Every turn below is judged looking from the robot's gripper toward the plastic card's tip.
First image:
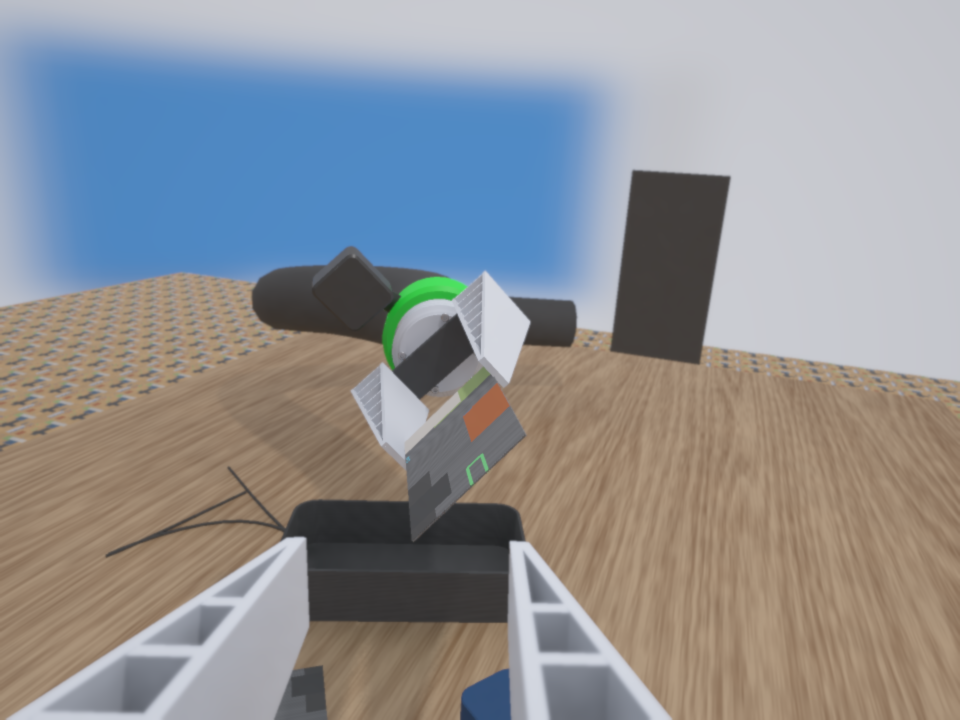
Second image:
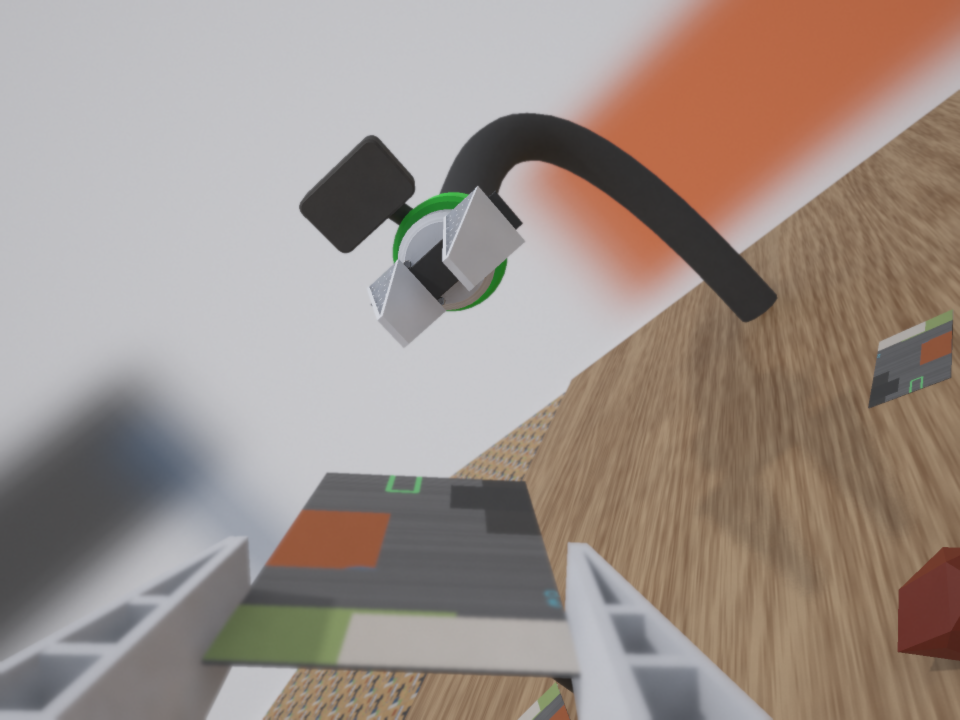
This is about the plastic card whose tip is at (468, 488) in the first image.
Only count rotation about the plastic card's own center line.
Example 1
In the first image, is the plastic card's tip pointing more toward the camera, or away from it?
Toward
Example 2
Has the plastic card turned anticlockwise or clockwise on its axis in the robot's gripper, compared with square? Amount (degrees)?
Clockwise, 2 degrees
